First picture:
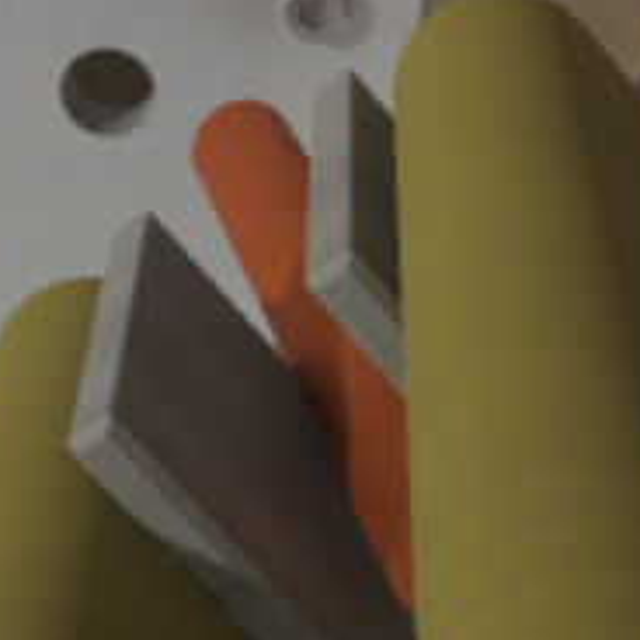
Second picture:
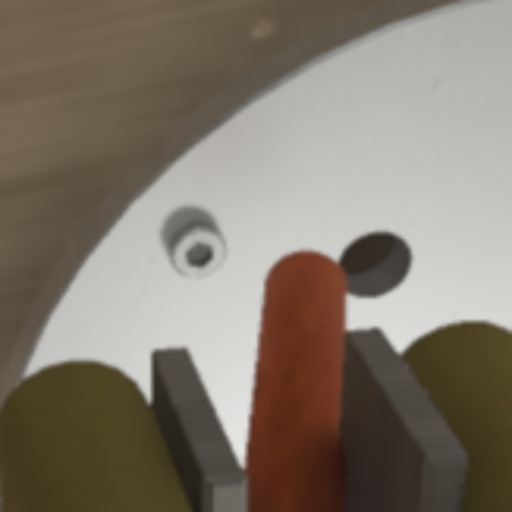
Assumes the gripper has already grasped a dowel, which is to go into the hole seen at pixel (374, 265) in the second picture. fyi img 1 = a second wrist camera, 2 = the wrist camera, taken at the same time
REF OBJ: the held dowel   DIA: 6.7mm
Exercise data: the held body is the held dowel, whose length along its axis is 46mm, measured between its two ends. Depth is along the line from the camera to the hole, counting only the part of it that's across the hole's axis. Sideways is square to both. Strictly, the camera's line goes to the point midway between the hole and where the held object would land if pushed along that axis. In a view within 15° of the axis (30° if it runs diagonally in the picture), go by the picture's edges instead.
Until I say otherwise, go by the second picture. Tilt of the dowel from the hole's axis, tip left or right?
Right
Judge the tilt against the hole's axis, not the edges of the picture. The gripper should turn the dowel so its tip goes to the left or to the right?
So the tip goes to the left.
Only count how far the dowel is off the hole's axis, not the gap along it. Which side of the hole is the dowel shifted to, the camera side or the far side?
The camera side, 9.2 mm.
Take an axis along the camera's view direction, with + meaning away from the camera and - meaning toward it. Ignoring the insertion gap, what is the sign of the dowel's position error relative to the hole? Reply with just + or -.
-
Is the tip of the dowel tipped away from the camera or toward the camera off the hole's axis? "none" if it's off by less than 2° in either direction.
Away
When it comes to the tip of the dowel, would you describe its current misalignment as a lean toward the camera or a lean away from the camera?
Away
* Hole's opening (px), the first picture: [107, 92]
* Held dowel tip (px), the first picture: [242, 148]
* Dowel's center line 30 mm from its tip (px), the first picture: [365, 371]
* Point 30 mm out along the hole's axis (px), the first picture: [19, 326]
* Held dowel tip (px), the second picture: [305, 287]
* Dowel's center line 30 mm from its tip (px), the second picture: [294, 464]
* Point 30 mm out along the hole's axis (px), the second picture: [495, 458]
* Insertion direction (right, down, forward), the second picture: [-0.07, -0.54, 0.84]
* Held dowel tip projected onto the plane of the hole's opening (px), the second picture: [270, 223]
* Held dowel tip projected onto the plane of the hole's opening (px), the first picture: [257, 73]
